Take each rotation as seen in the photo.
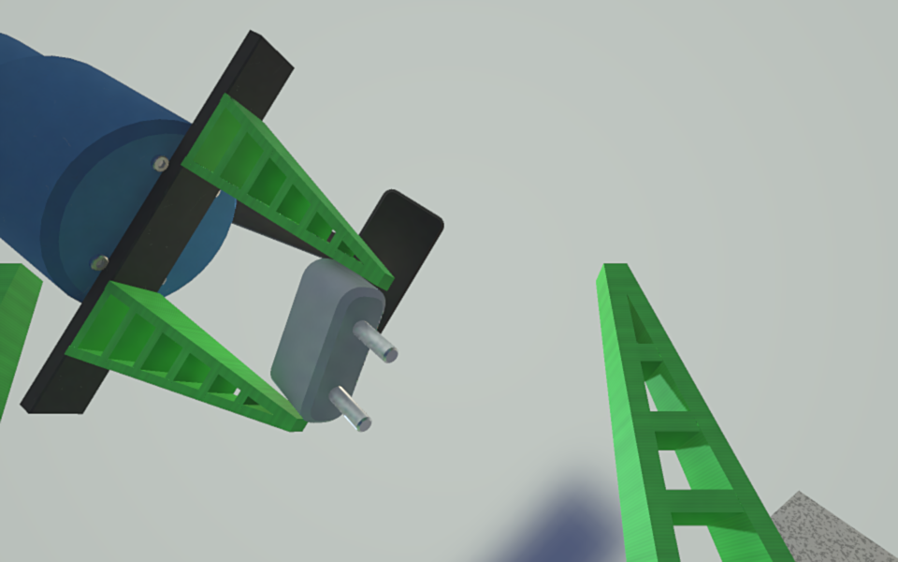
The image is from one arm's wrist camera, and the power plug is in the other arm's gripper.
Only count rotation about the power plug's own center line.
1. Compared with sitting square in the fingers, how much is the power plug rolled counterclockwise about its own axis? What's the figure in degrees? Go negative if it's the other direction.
16
